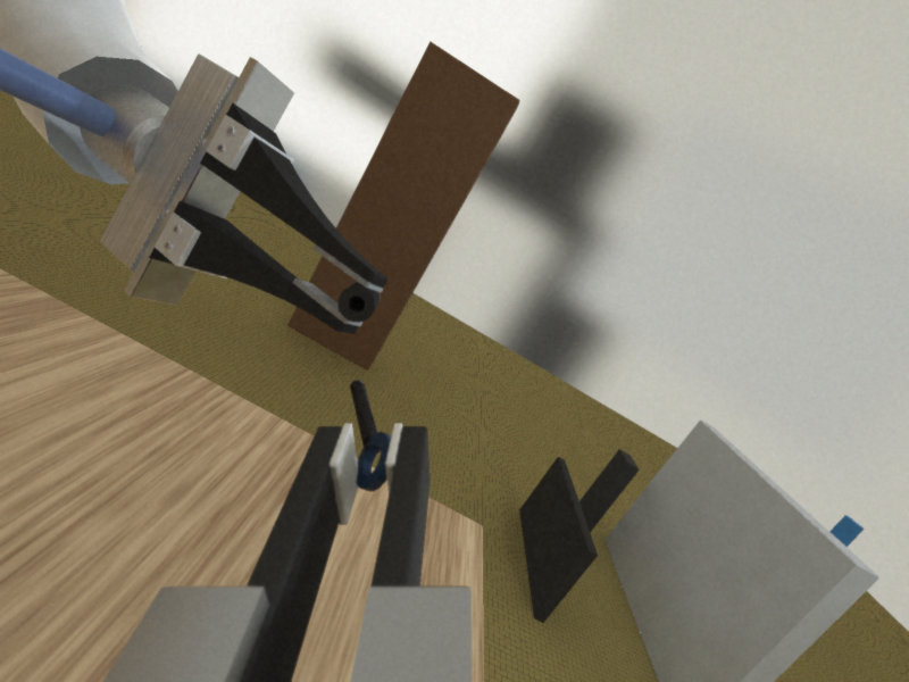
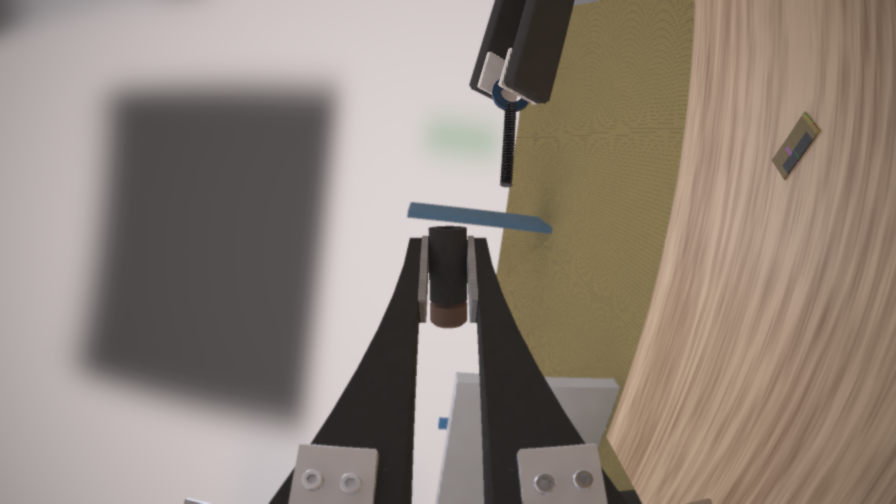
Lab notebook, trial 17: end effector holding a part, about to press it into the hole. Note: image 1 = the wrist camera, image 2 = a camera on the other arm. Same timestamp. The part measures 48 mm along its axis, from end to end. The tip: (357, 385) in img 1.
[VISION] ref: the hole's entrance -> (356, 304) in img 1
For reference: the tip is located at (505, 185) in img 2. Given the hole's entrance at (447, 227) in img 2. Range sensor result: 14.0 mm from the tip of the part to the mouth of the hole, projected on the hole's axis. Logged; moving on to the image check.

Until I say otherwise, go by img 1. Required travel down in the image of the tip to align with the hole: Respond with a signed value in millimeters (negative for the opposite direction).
-27
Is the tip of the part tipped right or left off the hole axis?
left
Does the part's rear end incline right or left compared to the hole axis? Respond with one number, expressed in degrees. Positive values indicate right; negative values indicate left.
12.4
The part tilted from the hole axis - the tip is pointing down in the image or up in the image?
up
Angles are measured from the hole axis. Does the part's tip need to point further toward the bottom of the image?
Yes
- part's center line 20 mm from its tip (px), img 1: (365, 419)
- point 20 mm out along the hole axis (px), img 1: (349, 311)
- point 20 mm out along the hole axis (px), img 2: (447, 169)
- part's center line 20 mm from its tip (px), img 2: (509, 137)
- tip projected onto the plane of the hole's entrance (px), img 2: (505, 222)
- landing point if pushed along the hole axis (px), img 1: (361, 375)
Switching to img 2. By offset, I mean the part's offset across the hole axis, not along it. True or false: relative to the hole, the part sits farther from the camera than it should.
True
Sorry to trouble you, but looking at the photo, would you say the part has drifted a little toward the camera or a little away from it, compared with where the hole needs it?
away
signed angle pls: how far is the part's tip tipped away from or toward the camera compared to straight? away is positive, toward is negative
-19.7°
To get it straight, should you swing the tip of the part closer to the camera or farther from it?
farther
